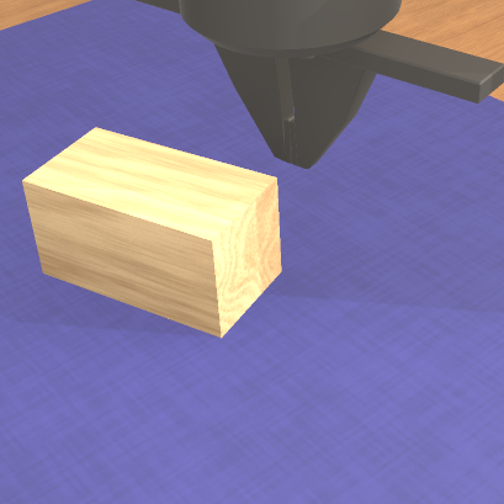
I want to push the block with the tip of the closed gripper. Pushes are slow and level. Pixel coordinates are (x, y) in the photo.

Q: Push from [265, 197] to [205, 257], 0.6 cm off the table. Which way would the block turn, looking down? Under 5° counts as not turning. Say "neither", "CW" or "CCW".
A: CW
